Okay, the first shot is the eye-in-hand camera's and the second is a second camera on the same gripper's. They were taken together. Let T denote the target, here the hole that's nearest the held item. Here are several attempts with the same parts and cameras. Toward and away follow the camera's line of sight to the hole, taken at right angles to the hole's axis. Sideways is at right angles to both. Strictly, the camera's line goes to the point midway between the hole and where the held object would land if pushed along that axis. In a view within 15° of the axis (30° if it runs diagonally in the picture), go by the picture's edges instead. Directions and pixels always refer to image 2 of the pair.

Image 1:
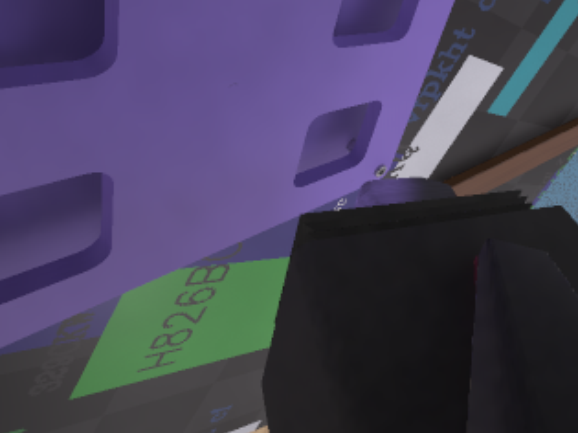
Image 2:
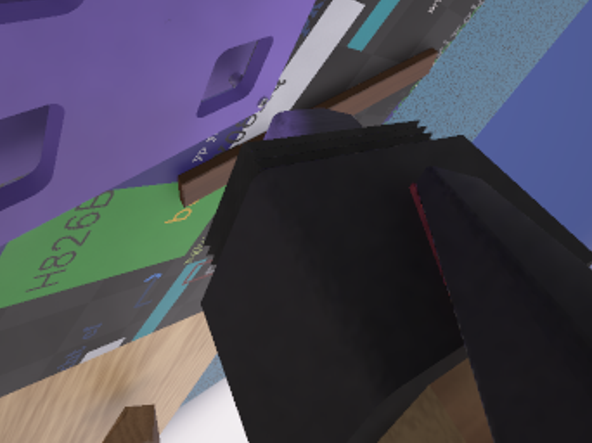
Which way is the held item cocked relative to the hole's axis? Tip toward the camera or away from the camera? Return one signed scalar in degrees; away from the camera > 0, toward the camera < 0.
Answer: 20

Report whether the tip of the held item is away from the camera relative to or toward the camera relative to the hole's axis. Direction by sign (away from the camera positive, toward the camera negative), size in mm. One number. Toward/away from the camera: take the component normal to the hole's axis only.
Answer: -5.5

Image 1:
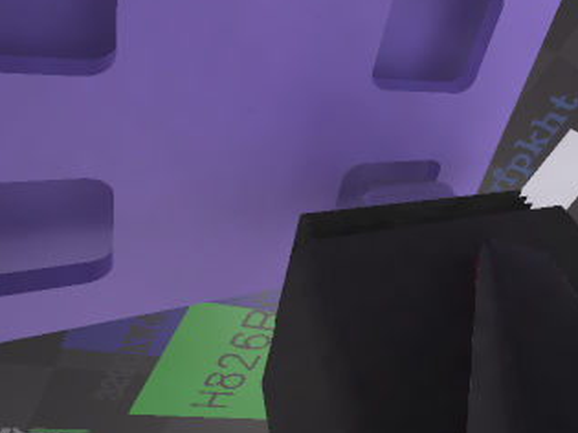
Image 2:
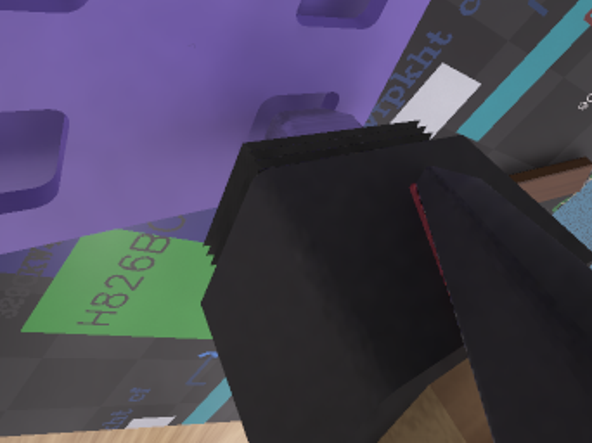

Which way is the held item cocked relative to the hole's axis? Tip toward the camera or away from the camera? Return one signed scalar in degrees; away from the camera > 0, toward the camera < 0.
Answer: 0

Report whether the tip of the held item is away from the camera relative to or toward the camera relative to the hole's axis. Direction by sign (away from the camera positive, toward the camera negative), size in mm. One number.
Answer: 0.0

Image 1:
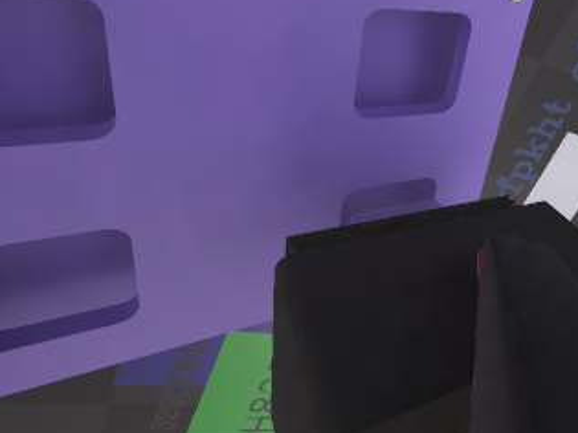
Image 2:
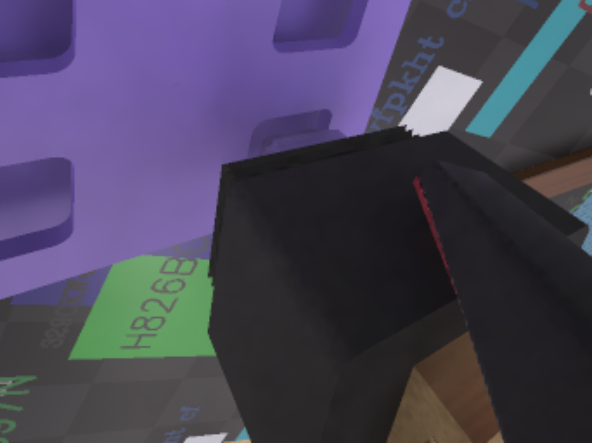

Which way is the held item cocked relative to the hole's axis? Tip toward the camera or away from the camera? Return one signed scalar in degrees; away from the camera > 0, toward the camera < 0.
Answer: 6

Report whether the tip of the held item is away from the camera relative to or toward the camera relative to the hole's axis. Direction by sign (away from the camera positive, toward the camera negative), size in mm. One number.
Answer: -1.2

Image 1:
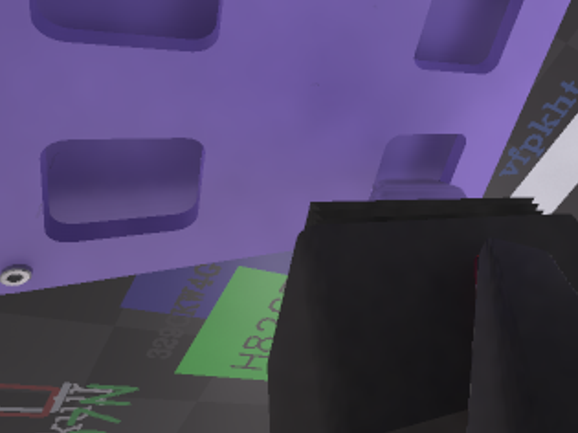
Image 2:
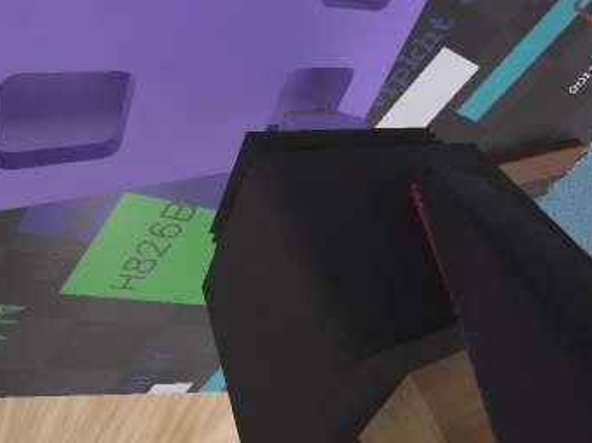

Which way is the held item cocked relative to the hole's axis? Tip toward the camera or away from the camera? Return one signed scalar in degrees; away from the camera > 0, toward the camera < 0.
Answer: 5

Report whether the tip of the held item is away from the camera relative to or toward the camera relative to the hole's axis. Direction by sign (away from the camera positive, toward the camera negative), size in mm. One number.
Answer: -6.8
